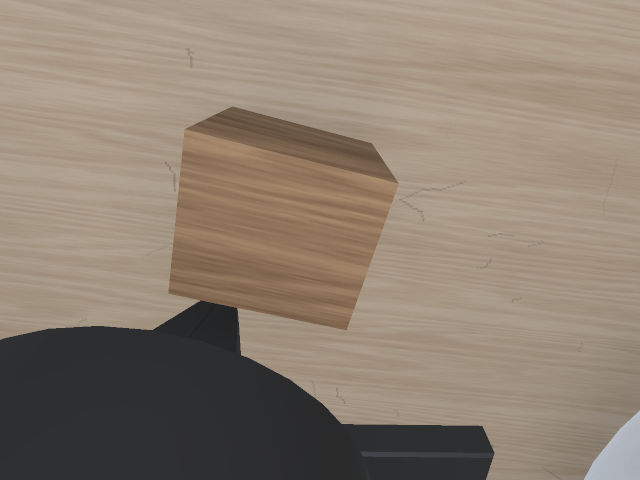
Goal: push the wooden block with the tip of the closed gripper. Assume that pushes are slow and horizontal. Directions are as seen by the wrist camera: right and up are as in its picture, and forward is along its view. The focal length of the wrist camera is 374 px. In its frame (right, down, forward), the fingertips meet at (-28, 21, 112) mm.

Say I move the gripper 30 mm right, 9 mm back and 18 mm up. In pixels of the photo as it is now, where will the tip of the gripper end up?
(324, 249)

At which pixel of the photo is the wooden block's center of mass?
(284, 208)

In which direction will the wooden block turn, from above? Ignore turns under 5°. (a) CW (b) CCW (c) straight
b
